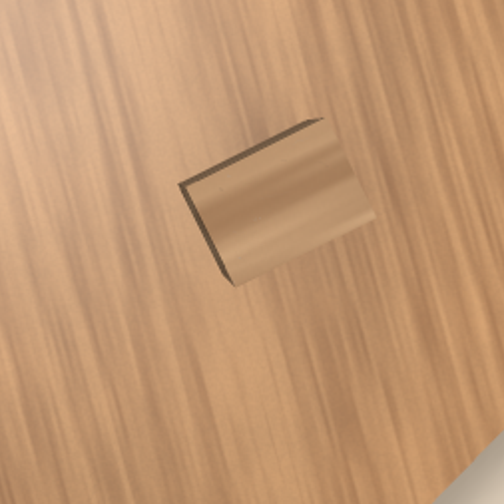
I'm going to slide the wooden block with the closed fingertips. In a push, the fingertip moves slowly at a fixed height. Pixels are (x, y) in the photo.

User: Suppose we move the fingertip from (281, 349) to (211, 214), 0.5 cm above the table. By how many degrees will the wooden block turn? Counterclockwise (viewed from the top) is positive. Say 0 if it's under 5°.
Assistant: -58
